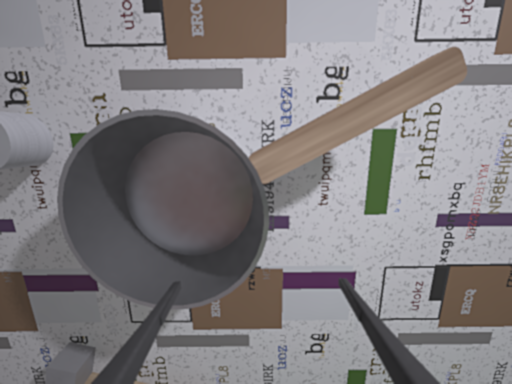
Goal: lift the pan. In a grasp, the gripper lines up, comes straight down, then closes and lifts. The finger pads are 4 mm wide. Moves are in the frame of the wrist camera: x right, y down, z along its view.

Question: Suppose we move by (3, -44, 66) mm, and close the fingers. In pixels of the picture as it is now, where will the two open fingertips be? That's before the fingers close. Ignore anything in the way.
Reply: (213, 193) and (311, 191)

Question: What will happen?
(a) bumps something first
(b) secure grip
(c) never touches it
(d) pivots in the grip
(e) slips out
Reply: d
